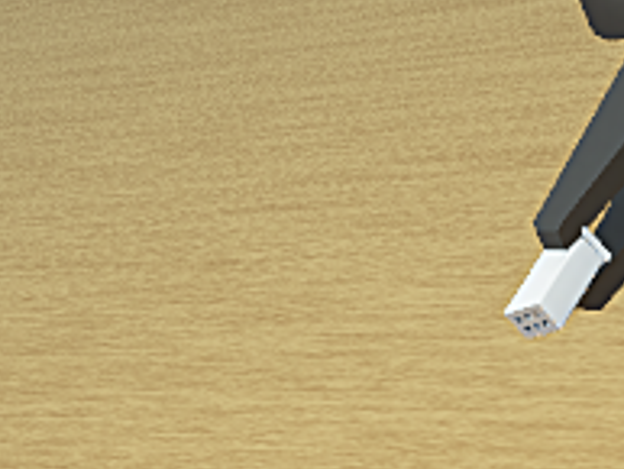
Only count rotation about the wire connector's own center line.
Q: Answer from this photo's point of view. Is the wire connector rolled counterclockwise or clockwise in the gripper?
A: counterclockwise

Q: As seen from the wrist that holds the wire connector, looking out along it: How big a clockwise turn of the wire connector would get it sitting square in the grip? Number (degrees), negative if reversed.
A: -20
